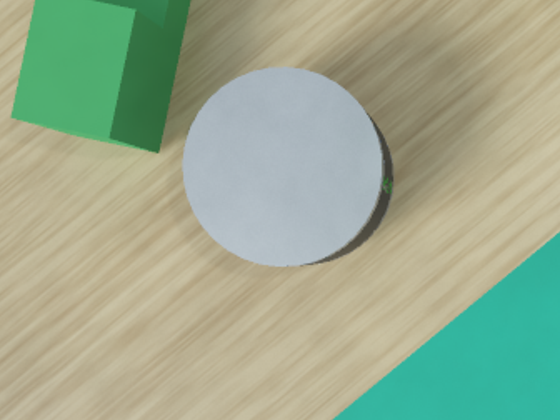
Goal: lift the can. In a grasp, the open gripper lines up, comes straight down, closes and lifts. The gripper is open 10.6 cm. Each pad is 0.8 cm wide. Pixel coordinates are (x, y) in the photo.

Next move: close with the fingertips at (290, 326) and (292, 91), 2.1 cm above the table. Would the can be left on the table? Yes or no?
Yes
